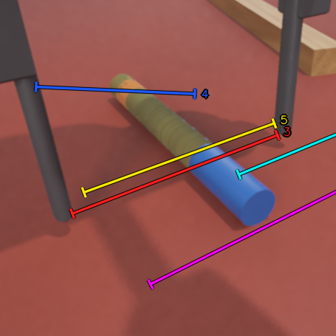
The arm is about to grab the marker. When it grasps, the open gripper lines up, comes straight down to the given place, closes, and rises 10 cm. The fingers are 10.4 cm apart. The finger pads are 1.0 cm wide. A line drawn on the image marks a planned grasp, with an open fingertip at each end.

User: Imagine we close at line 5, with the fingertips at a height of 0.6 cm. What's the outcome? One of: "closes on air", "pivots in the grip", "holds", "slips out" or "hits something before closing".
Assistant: holds
